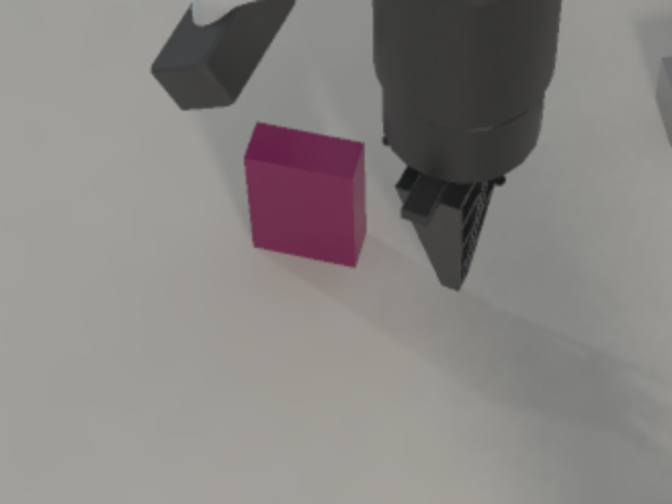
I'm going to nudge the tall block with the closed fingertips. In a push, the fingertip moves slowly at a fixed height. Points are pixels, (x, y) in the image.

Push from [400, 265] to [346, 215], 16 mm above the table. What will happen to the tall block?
It slides, and turns counterclockwise by about 10° (seen from above).
